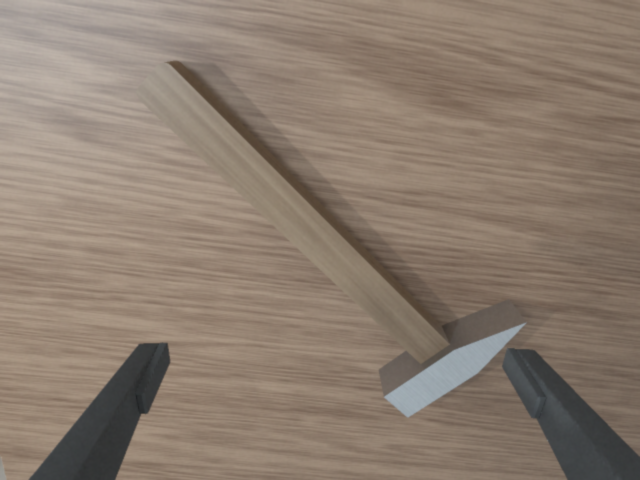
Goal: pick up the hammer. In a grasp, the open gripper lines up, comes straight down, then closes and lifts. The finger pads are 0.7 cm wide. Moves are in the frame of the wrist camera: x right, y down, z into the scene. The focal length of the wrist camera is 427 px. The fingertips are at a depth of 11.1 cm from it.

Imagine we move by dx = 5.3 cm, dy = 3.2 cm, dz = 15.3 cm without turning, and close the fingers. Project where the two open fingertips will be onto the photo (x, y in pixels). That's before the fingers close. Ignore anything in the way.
[342, 338] and [482, 341]

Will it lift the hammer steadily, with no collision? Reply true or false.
false
